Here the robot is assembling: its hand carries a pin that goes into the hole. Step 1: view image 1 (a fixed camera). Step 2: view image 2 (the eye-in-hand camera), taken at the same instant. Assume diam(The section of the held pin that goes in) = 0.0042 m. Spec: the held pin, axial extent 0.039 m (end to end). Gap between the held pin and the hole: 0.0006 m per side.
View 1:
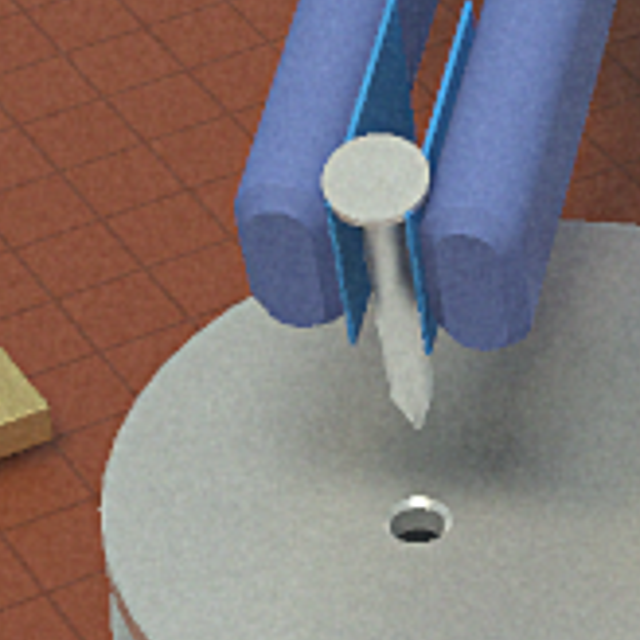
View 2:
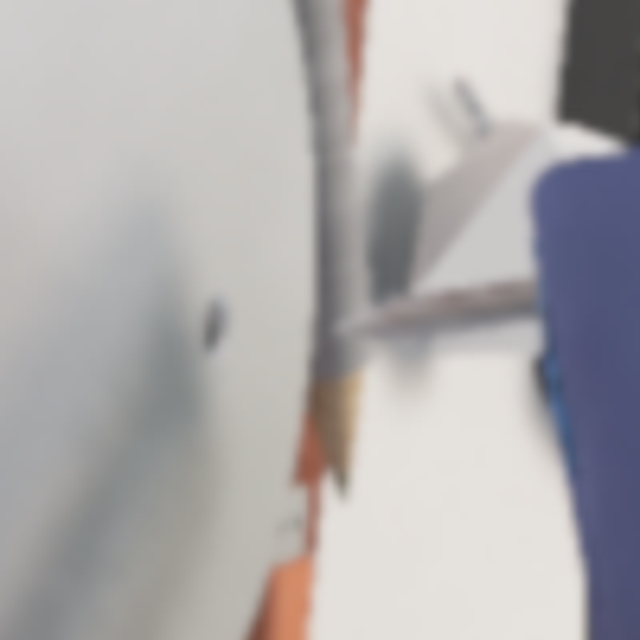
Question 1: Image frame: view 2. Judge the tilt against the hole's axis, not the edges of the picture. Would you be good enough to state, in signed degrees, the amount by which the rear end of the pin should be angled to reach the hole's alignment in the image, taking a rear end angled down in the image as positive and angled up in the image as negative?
+12°

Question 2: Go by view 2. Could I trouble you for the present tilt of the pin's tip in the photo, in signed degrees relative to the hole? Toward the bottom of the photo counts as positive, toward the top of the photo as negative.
+12°

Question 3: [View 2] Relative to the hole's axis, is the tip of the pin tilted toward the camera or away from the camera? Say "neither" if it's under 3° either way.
Toward

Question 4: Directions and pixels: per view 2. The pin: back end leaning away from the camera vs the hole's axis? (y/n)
Yes
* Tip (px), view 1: [418, 426]
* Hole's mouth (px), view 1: [417, 520]
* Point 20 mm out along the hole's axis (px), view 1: [410, 352]
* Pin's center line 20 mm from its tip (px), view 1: [397, 302]
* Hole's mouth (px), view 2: [218, 327]
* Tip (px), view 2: [335, 329]
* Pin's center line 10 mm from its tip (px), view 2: [444, 313]
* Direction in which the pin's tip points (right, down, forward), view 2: [-0.99, 0.15, 0.03]
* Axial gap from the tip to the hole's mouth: 11.4 mm
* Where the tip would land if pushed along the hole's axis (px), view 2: [217, 323]
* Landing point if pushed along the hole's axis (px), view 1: [422, 520]
